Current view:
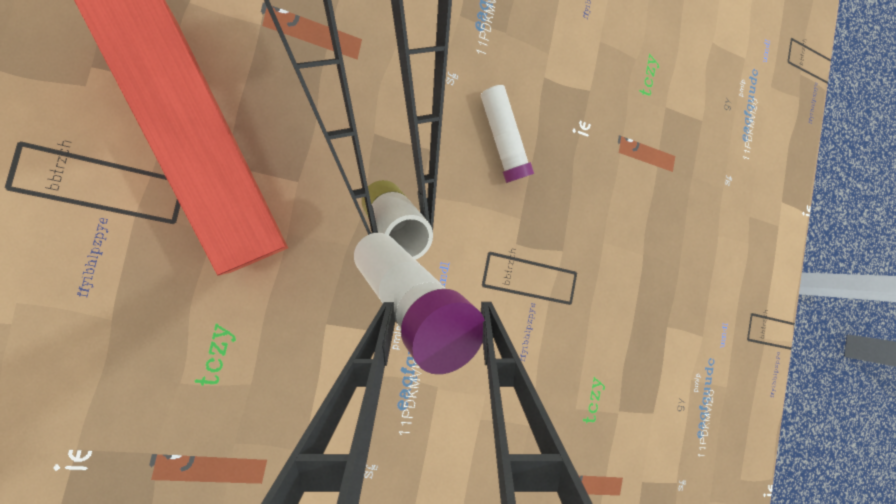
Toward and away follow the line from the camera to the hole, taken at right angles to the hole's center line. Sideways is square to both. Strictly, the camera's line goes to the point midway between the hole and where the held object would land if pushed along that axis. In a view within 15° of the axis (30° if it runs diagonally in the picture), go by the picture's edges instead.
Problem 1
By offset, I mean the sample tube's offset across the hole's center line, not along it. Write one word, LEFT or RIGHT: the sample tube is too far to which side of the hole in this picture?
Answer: LEFT
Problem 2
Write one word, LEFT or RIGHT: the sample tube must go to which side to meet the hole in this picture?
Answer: RIGHT
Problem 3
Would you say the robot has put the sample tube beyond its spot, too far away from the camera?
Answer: No
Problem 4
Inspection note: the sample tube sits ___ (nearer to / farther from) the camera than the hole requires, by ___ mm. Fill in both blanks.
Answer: Nearer to, 9.0 mm
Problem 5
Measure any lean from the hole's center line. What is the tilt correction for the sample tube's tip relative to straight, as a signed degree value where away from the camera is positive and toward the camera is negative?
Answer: -3°
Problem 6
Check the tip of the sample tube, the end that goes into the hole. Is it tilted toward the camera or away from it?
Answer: Away from it
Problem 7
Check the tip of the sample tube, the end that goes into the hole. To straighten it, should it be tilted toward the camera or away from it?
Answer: Toward the camera
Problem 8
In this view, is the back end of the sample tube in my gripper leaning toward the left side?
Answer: No
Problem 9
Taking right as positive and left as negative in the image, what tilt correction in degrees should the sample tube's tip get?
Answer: 7°
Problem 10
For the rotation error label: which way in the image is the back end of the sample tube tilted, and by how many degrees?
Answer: Right, 7°
